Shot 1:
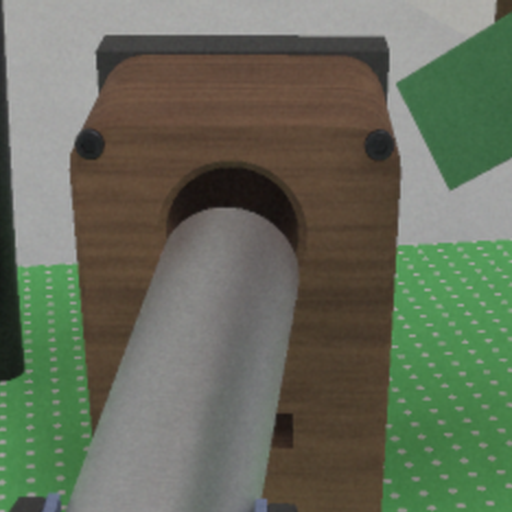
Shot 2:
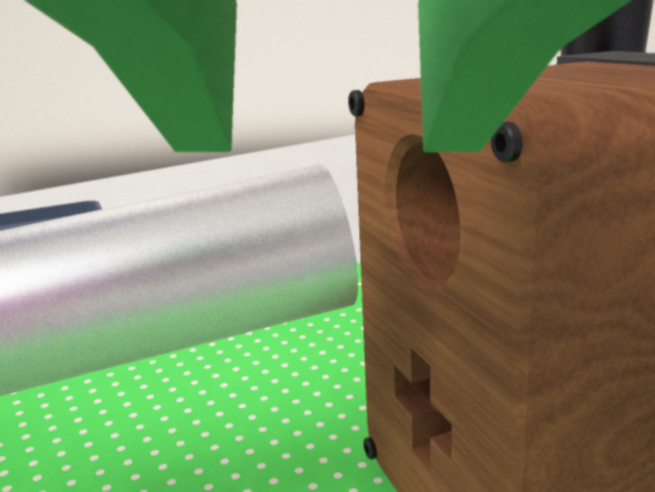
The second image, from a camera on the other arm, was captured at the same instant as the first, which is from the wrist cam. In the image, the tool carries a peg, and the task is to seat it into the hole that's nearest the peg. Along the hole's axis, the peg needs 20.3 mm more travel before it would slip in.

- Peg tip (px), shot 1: (229, 274)
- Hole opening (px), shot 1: (232, 237)
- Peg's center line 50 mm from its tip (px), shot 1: (198, 390)
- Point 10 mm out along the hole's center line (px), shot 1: (230, 251)
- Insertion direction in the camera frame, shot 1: [0.01, -0.56, 0.83]
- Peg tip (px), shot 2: (334, 235)
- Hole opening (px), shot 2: (418, 214)
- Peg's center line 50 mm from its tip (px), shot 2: (93, 291)
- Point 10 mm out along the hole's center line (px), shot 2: (377, 220)
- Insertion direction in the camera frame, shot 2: [0.94, -0.16, 0.31]
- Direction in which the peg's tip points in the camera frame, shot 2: [0.95, -0.22, 0.20]
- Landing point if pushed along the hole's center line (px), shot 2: (419, 220)
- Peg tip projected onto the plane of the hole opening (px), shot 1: (232, 243)
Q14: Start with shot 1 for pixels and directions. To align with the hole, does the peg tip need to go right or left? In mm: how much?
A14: Left, 0.3 mm
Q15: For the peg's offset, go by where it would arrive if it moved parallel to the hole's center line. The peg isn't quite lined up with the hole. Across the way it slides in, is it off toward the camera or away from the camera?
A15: away
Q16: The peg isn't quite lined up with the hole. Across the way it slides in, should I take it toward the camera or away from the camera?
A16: toward
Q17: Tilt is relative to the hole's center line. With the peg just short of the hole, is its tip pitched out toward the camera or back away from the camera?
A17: Out toward the camera
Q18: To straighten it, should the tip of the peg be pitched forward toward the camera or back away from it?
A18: The tip should be pitched back away from the camera.
